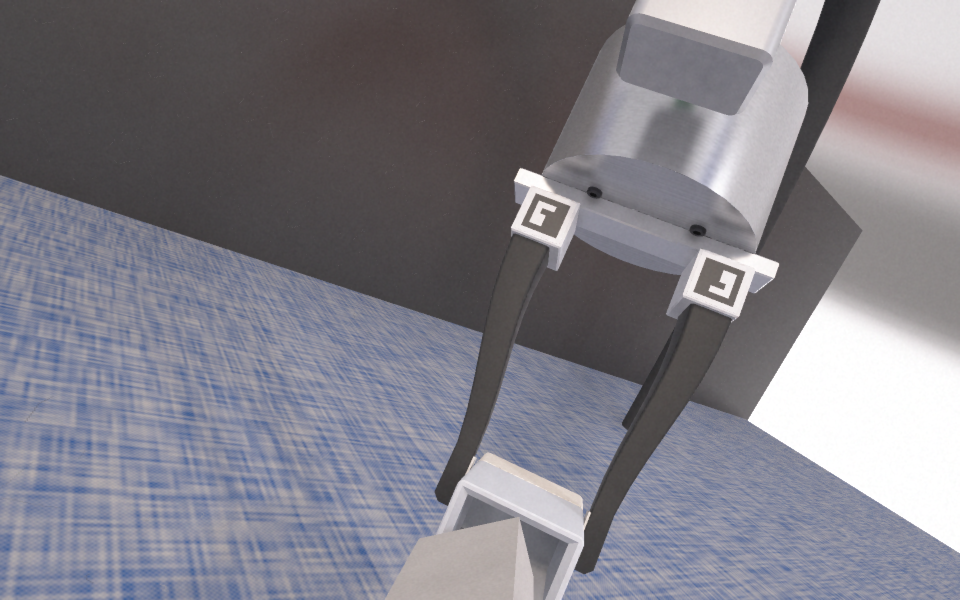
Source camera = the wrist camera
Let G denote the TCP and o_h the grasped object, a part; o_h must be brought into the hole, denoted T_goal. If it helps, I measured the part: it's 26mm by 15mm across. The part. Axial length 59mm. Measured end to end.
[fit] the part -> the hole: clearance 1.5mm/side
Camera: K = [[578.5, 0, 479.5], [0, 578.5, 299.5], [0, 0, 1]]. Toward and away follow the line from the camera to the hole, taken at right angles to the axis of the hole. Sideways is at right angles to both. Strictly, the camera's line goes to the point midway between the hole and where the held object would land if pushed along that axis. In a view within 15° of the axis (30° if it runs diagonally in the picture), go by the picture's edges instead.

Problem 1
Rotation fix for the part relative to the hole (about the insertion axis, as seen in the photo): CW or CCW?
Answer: CW
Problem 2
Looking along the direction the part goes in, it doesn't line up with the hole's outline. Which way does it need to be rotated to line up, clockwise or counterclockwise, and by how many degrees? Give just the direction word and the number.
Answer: clockwise 37
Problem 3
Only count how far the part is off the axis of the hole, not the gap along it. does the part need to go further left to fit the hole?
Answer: no
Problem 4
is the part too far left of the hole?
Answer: yes
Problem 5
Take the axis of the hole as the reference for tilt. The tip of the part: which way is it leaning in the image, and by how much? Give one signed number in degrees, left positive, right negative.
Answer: 5°
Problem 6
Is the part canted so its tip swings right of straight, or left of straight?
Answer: Left
